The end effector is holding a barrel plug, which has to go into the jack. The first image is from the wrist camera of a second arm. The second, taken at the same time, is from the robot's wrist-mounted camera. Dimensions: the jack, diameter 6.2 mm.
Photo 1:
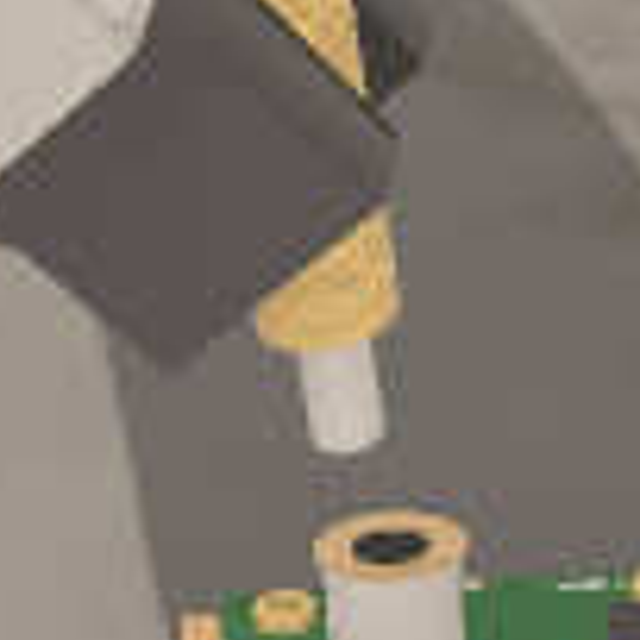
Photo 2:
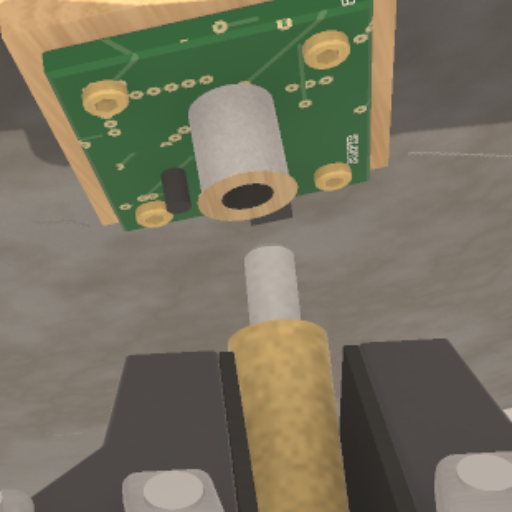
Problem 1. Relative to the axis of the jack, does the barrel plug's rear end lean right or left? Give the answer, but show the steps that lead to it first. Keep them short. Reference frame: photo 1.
Tip at (350, 442)
10 mm back along its center line: (330, 327)
If it were straight, that would be at (343, 321)
The difference has a component of 13.0 px left
At about 13.57 px/mm, that's 13.0 / 13.57 = 1.0 mm
Its rear end leans asin(1.0 / 10) = 6° that way, so its tip points right
=> left
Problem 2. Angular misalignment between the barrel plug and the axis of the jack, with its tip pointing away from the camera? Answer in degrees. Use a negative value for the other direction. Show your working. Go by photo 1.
If it were straight, the barrel plug would be seen about 65° from end-on
It's seen about 60° from end-on
Its rear end leans 65 - 60 = 5° toward the camera, so its tip points away from the camera
=> 5
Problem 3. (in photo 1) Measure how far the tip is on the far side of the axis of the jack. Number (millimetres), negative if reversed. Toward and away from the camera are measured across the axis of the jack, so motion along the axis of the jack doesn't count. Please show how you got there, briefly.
Photo 1: tip at (350, 442), jack at (390, 547)
Photo 2: tip at (268, 251), jack at (247, 196)
Let g be the gap along the axis, d the offset away from photo 1's camera, and s the offset to the right in photo 1
s ≈ -2.6 mm
In photo 1 it looks 8.1 mm out along the axis: 0.89 g + 0.45 d = 8.1
In photo 2 it looks 1.1 mm across the axis (right is positive): 1.0 d + 0.02 s = 1.1
Solving: g = 8.5 mm, d = 1.2 mm
=> 1.2
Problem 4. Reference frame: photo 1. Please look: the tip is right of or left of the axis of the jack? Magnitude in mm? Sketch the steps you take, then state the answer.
Tip at (350, 442), jack at (390, 547)
Gap along the axis ≈ 8.6 mm
Pushed straight in, it lands at (356, 542)
Its miss has a component of 33.8 px left
Scale that way ≈ 13.15 px/mm
Offset = 33.8 / 13.15 = 2.6 mm
=> left, 2.6 mm
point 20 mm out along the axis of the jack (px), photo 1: (377, 306)
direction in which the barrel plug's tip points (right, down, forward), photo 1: [0.24, 0.81, 0.54]
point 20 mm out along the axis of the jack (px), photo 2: (278, 356)
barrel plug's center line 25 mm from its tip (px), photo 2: (290, 466)
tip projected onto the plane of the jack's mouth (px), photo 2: (254, 184)
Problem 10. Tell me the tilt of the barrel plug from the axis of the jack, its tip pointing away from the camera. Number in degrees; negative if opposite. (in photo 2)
5
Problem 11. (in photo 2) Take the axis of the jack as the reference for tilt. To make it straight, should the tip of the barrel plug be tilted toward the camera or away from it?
The tip should be tilted 5° toward the camera.
